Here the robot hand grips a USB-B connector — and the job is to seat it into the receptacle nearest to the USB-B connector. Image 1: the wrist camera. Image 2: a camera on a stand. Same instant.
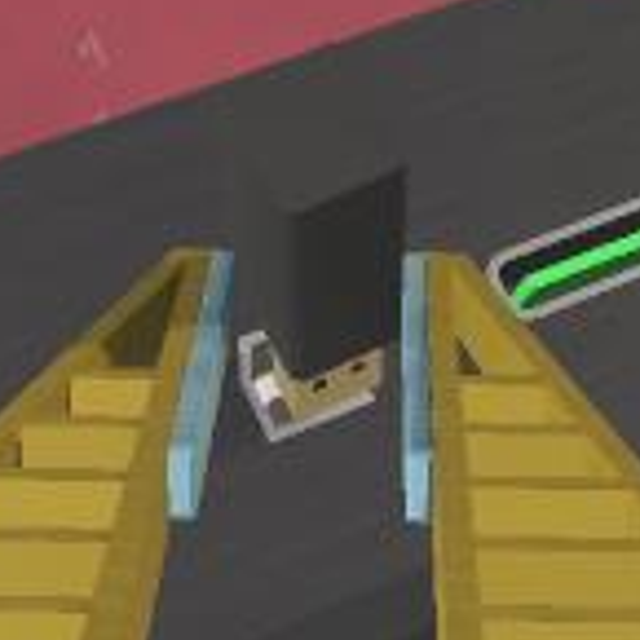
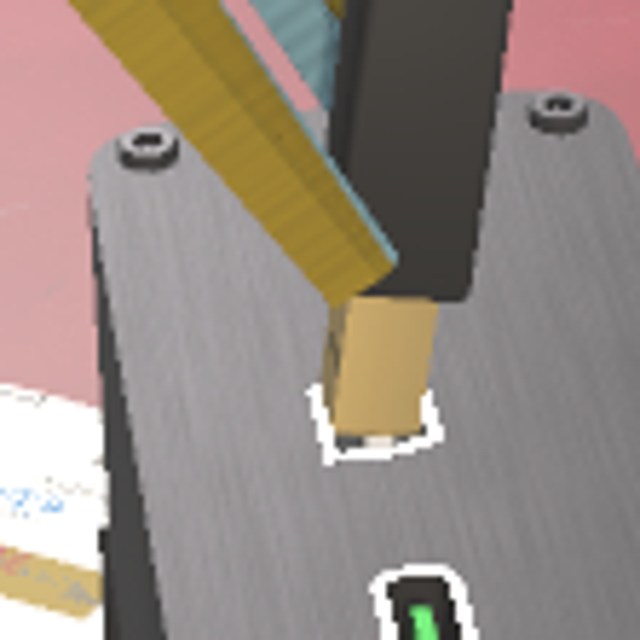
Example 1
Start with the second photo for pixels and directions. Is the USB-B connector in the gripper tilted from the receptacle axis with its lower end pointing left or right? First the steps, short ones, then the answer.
Lower end at (369, 417)
30 mm back along its center line: (419, 59)
If it were straight, that would be at (361, 90)
The difference has a component of 59.7 px right
At about 13.0 px/mm, that's 59.7 / 13.0 = 4.6 mm
Its upper end leans asin(4.6 / 30) = 9° that way, so its lower end points left
Answer: Left

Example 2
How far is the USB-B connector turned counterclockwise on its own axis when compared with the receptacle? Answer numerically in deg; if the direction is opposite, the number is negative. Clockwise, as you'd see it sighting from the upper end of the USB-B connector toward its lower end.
-1

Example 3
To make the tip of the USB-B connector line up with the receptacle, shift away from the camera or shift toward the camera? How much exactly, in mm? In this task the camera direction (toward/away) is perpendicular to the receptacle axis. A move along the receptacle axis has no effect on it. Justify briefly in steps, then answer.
The second photo: lower end at (369, 417), receptacle at (376, 419)
The first photo: lower end at (320, 369), receptacle at (298, 372)
Let g be the gap along the axis, d the offset away from the second photo's camera, and s the offset to the right in the second photo
s ≈ -0.6 mm
In the second photo it looks 0.2 mm out along the axis: 0.82 g + 0.57 d = 0.2
In the first photo it looks 1.2 mm out along the axis: 0.41 g - 0.7 d + 0.58 s = 1.2
Solving: g = 1.3 mm, d = -1.5 mm
Answer: 1.5 mm away

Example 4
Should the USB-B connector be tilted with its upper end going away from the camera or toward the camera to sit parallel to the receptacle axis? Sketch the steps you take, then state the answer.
If it were straight, the USB-B connector would be seen about 55° from end-on
It's seen about 68° from end-on
Its upper end leans 68 - 55 = 13° away from the camera, so its lower end points toward the camera
Answer: Toward
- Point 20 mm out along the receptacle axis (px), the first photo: (356, 284)
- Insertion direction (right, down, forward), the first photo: [-0.24, 0.37, 0.90]
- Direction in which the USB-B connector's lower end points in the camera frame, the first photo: [0.00, 0.45, 0.89]
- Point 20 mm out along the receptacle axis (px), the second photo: (371, 206)
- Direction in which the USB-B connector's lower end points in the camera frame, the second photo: [-0.13, 0.93, 0.34]
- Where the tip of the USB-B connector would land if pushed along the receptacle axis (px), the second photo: (369, 430)
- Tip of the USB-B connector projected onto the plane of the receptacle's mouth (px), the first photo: (316, 374)

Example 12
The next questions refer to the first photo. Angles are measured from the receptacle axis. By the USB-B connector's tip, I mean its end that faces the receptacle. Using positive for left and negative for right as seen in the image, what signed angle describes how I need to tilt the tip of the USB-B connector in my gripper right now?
14°

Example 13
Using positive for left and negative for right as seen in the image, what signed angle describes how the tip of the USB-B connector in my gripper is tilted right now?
-14°
